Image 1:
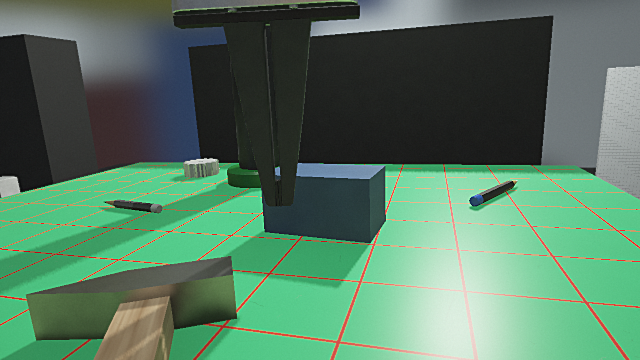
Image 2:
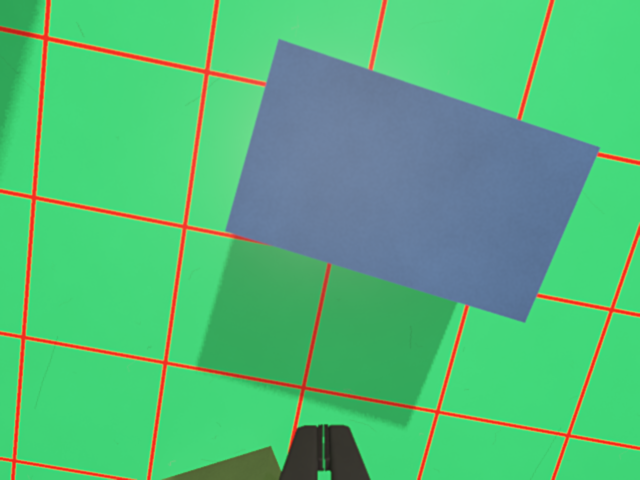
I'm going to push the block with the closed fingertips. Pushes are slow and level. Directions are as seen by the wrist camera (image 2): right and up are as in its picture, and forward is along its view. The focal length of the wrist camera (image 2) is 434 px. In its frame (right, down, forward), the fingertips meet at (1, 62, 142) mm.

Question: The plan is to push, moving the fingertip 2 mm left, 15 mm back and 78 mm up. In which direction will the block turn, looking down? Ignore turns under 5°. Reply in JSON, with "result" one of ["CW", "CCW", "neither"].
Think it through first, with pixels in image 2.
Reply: The push goes from (323, 429) to (316, 185).
In image 2, it goes mostly up.
The center of mass is at (394, 184). Projected to the push's height, it's at (404, 188).
The push's line passes left of the center of mass.
Pushing up, left of the center of mass, turns it clockwise.
Answer: {"result": "CW"}

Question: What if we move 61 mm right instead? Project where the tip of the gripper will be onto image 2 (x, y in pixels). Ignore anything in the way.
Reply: (510, 429)

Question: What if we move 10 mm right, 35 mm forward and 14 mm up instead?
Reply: (347, 358)

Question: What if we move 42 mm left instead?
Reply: (193, 429)
